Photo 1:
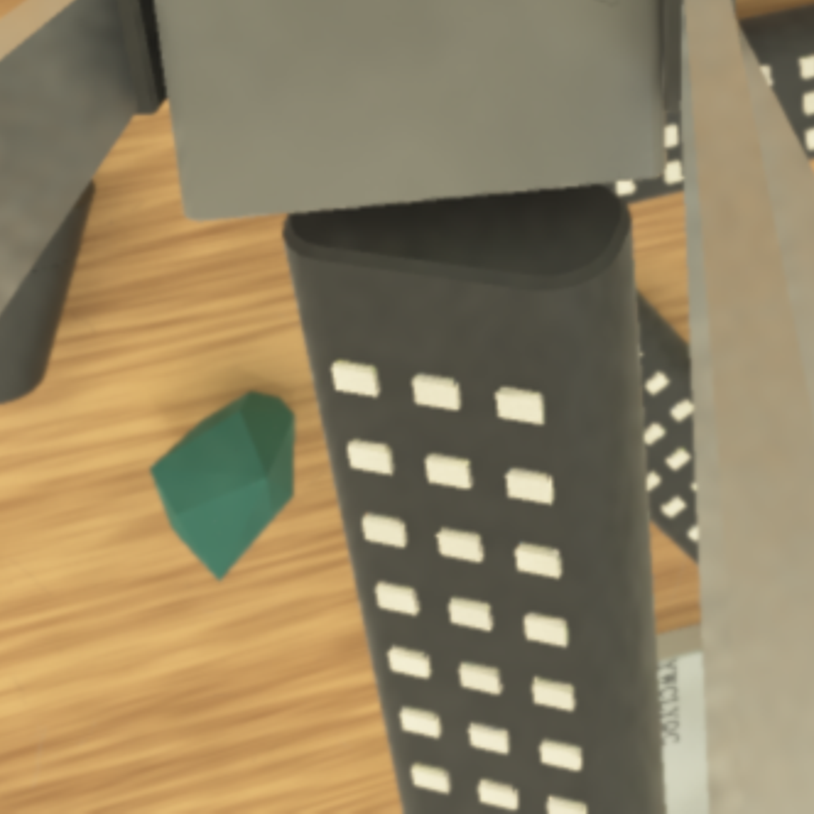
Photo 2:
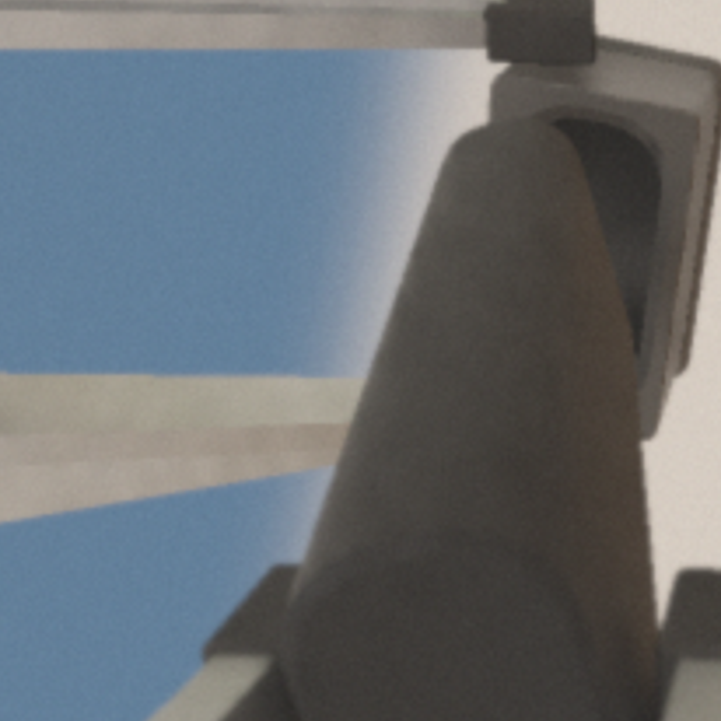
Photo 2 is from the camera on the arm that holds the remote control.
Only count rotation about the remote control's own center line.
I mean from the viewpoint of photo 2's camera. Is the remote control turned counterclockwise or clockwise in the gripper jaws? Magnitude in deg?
Counterclockwise, 13°

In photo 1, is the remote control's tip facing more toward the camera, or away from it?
Toward
